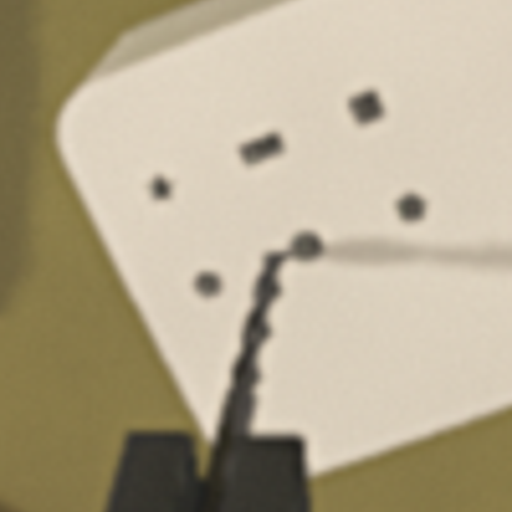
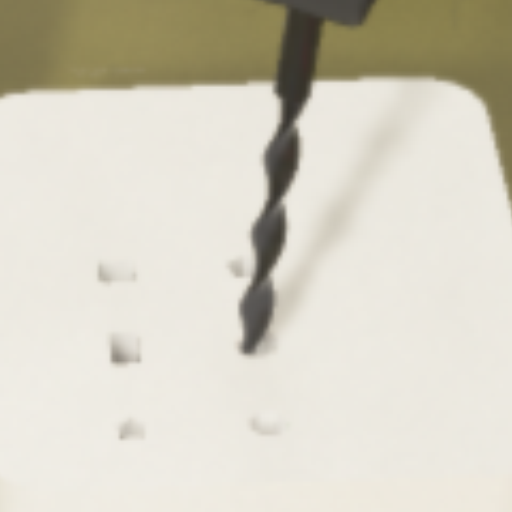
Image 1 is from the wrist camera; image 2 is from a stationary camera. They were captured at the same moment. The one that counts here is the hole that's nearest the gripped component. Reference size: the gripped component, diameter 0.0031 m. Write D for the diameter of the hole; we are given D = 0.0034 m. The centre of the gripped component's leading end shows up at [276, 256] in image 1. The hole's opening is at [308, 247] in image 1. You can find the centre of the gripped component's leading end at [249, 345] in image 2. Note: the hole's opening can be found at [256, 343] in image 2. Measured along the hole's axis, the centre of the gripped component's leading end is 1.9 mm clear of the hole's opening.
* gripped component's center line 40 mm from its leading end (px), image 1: [219, 490]
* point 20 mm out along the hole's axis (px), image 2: [263, 149]
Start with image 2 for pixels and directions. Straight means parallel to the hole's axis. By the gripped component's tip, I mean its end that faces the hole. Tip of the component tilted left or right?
Left
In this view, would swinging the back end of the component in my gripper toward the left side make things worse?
No
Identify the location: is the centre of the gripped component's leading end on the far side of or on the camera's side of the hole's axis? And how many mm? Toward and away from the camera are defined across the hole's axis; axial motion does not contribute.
camera's side, 3.1 mm
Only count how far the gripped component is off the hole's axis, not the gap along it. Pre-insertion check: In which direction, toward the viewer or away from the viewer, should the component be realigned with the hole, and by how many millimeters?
Away from the viewer, 3.1 mm
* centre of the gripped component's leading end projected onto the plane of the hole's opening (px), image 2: [248, 363]
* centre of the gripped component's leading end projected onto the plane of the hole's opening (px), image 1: [278, 249]
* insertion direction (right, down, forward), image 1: [-0.02, -0.22, 0.97]
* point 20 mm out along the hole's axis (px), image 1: [287, 327]
